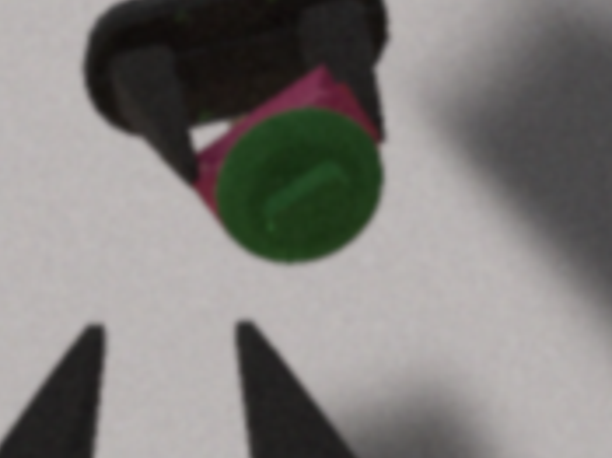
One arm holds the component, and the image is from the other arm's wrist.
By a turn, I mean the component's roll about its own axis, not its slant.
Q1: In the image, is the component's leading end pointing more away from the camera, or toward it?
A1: Toward
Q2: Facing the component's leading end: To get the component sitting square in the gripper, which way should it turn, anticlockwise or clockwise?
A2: Clockwise
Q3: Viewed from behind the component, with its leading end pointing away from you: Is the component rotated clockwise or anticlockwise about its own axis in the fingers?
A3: Clockwise
